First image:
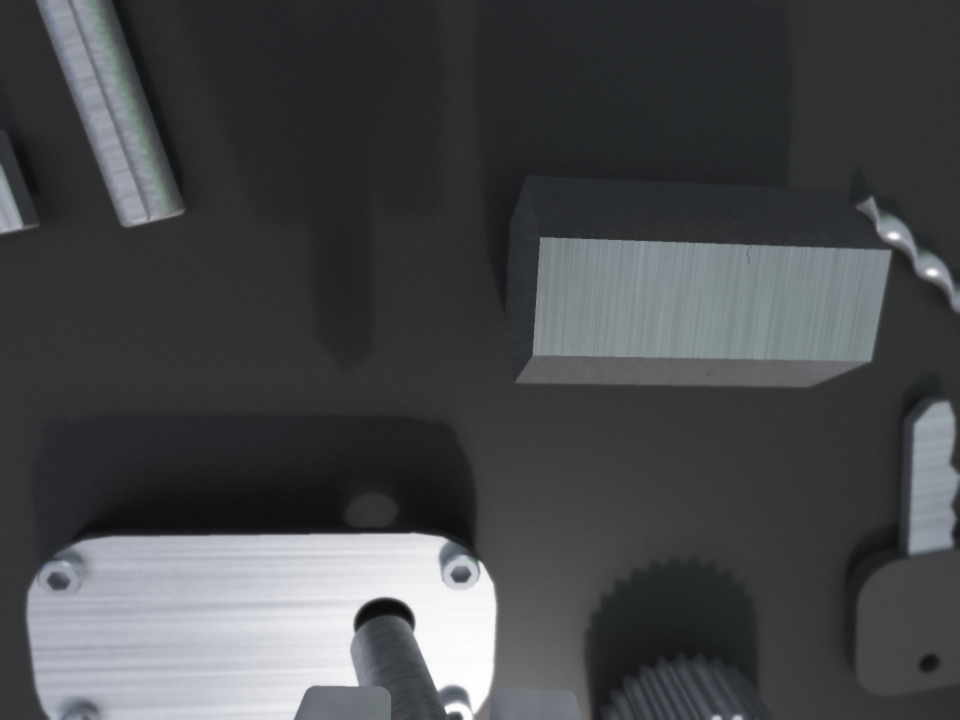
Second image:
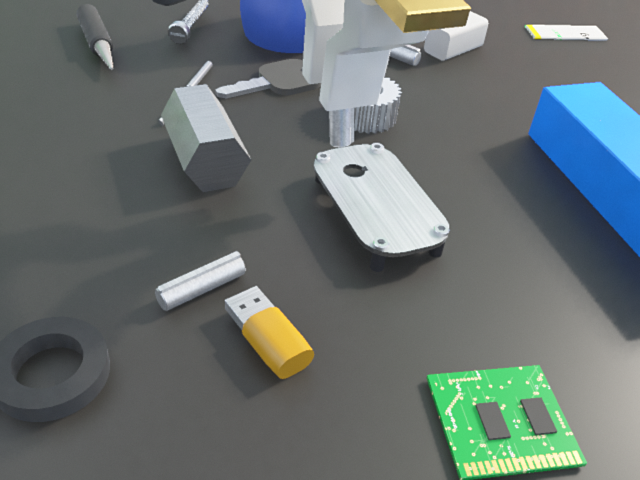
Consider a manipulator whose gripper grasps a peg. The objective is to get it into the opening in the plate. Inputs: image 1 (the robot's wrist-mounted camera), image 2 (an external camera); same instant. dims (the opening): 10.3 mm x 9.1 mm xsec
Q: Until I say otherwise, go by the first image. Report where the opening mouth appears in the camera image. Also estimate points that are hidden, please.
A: (384, 624)

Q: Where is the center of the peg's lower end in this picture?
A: (381, 642)

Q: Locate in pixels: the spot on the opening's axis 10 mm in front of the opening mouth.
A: (382, 670)

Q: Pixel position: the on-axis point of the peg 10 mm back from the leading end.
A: (400, 697)

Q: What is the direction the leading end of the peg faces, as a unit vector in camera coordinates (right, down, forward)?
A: [-0.33, -0.23, 0.91]

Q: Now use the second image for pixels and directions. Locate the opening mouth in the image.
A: (353, 170)

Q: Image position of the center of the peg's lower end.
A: (340, 143)

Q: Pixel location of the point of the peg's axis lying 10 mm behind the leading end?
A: (339, 118)

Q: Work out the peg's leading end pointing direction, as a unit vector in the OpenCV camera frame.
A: [0.03, 0.87, 0.50]

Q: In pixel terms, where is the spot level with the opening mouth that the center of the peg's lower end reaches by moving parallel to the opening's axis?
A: (337, 173)

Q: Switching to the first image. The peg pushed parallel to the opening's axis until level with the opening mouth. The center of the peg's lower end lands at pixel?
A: (385, 579)

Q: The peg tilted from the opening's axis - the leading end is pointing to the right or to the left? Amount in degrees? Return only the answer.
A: 13° left

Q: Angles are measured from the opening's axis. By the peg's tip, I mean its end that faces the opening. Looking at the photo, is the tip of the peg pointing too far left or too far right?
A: It's pointing too far left.

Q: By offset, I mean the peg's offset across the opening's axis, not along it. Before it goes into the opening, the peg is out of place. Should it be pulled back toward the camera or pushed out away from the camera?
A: Pushed out

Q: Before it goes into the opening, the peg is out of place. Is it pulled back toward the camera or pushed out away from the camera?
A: Pulled back

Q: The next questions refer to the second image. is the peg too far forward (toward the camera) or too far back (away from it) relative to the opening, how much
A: too far forward, 3.4 mm

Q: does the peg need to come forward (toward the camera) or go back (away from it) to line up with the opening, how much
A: back, 3.4 mm
